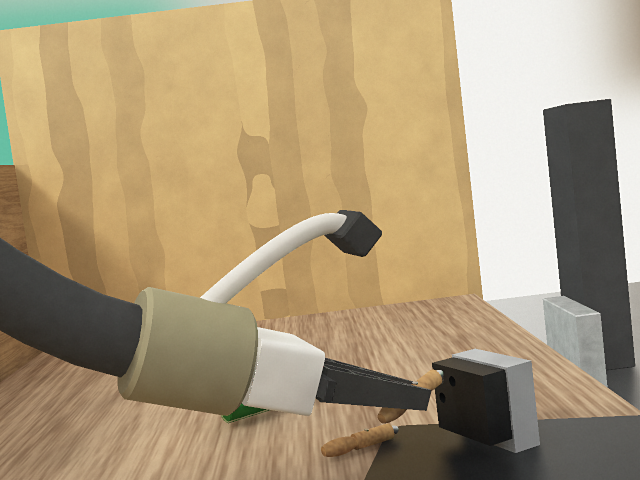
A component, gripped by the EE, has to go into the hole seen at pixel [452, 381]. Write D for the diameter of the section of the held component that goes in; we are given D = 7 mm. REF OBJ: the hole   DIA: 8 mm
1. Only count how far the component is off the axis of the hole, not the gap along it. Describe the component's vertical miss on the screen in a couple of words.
Too far up
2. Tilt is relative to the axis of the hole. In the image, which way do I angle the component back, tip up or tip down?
Tip down
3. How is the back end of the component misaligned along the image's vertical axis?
Tilted down
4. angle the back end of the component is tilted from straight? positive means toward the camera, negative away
+9°
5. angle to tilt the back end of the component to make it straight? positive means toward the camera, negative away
-9°
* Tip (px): (440, 372)
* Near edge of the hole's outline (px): (455, 380)
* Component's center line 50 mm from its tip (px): (397, 406)
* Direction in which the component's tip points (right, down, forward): [0.69, -0.37, 0.62]
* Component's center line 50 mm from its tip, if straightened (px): (383, 388)
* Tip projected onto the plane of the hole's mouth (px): (451, 370)
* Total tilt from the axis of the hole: 19°
